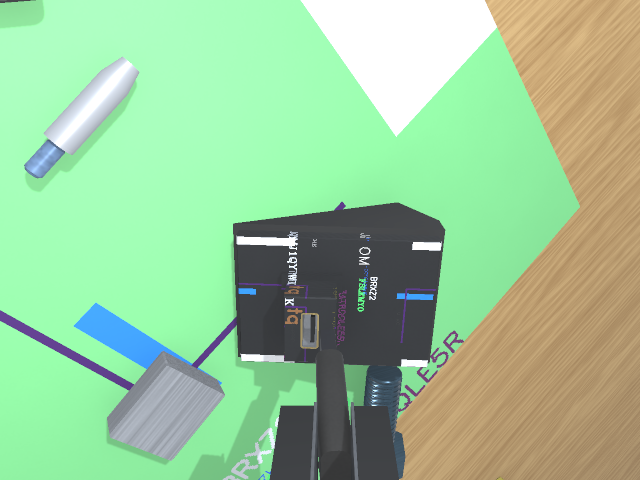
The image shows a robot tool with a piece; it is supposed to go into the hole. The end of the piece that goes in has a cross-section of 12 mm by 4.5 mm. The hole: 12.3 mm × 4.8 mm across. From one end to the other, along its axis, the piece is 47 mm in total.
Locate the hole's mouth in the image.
[309, 331]
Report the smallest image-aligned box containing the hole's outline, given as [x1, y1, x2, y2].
[302, 314, 317, 347]
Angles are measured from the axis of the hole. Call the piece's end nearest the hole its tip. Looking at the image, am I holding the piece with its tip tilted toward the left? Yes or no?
Yes
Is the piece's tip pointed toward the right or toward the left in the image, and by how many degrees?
Toward the left, 3°
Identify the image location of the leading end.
[327, 344]
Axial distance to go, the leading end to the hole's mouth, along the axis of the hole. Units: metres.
0.009 m
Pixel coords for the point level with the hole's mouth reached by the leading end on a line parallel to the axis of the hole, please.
[327, 330]
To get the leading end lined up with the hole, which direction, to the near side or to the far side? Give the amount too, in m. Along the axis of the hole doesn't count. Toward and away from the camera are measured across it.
0.001 m to the far side
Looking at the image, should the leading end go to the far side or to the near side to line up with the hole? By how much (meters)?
0.001 m to the far side
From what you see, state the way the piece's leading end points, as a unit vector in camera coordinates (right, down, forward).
[-0.03, -0.44, 0.90]
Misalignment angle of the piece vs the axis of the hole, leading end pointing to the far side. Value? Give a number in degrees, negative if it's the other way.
-6
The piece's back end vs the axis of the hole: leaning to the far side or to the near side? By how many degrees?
6° to the far side
